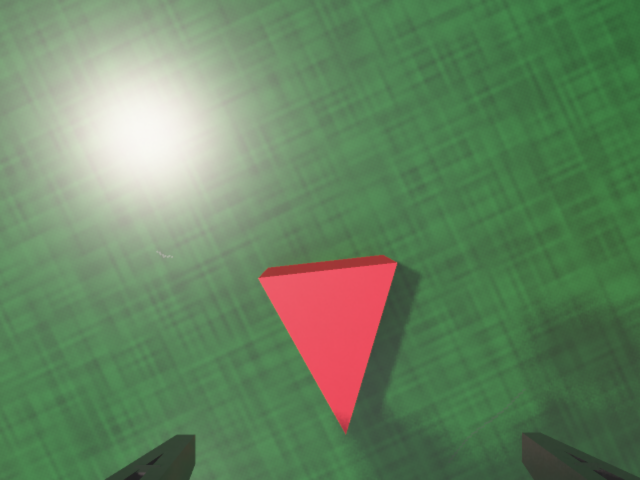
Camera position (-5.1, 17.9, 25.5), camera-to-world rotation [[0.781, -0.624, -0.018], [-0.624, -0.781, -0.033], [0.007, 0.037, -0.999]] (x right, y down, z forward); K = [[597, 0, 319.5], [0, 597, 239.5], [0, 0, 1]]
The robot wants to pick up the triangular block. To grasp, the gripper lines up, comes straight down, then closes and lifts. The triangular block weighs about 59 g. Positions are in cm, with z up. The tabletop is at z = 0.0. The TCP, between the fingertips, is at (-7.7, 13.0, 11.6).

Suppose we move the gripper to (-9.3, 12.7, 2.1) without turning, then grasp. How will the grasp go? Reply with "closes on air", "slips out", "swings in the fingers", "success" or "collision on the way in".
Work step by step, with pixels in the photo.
Open fingertips: (218, 386) and (412, 385)
Their height above the table: 2.1 cm
Way in: clear.
The fingers overlap it by 2.4 cm from their tips.
Width at the pads: 1.3 cm
Once gripped, the pads press on it about 25° from head-on.
Weight: about 59 g
Center of mass: (332, 315), 2.8 cm horizontally from the middle of where it's gripped
The pads can hold that.
Answer: success

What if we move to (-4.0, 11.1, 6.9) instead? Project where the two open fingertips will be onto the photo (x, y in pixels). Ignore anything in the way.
(357, 364) and (601, 363)
